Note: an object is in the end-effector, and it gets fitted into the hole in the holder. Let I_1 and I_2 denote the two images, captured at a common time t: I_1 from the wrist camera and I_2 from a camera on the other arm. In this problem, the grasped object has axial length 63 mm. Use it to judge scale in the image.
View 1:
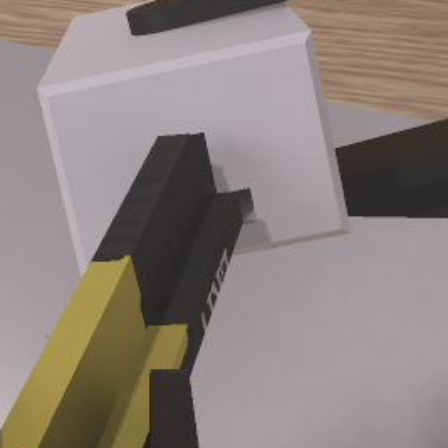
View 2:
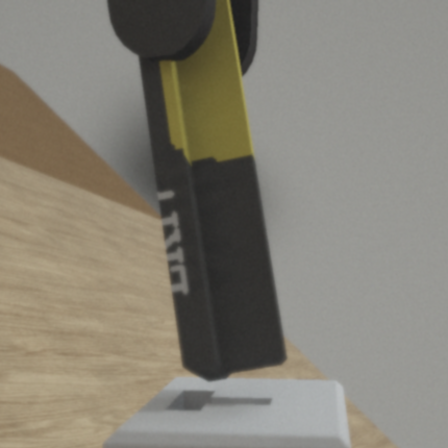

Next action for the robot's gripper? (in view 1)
Tilt the object's tail end 16 degrees right and 12 degrees to the near side, pivoting on its tip. Shift the object 1 mm right and 2 mm to the far side. Then push it straight in.
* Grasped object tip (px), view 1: (185, 176)
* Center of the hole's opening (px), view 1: (197, 183)
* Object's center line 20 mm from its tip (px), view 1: (139, 279)
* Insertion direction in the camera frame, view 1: [0.05, -0.16, 0.99]
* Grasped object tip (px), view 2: (240, 371)
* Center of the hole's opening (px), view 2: (222, 400)
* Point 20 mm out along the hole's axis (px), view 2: (221, 224)
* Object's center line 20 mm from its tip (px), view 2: (215, 208)
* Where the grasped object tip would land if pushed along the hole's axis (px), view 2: (240, 399)
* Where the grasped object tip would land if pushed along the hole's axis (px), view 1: (184, 169)
